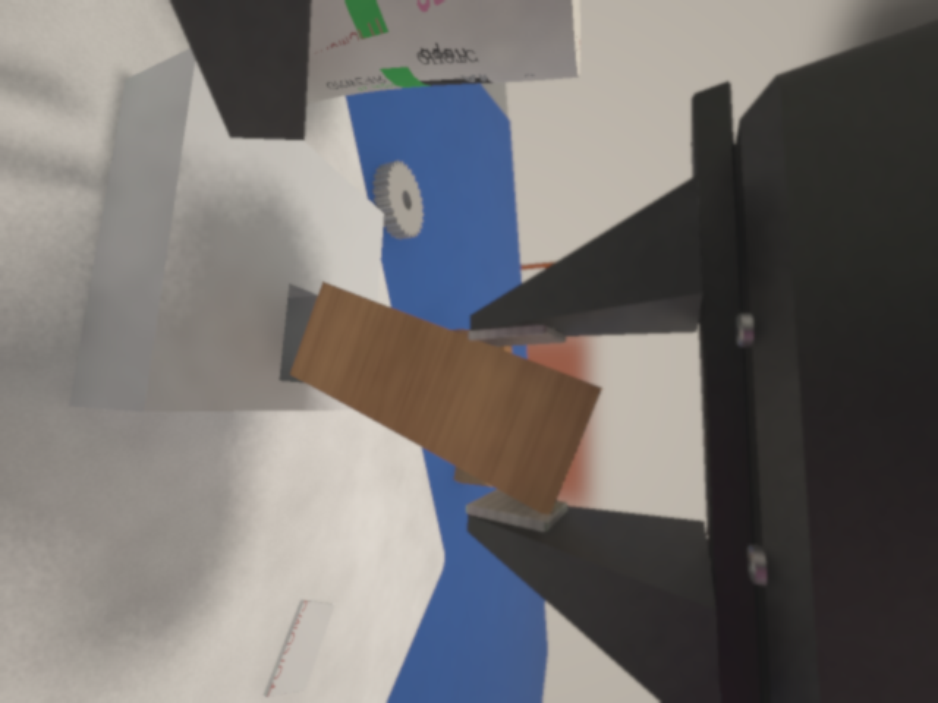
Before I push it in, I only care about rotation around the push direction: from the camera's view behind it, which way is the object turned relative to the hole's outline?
Counterclockwise
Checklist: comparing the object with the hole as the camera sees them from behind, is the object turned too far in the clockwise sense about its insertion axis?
No
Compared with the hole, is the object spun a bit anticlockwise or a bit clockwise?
anticlockwise
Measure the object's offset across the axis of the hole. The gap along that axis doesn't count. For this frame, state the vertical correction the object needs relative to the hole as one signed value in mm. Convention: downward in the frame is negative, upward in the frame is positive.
-1 mm
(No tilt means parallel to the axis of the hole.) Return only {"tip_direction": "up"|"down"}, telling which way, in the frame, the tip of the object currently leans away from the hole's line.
{"tip_direction": "up"}
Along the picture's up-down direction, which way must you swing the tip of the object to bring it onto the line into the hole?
Downward
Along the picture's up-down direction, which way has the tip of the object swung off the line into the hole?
Upward
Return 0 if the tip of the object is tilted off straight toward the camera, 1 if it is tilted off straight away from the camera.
1
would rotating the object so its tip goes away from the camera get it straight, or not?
no
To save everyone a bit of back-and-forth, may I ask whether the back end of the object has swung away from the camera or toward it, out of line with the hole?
Toward
